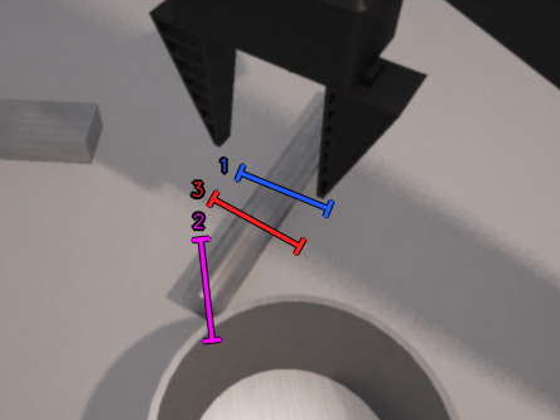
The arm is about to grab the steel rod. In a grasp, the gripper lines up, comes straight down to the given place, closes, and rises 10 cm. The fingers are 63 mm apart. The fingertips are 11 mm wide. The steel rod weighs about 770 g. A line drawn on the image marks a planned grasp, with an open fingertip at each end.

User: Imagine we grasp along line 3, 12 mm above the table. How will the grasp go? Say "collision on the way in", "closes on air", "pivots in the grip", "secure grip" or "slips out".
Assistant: pivots in the grip
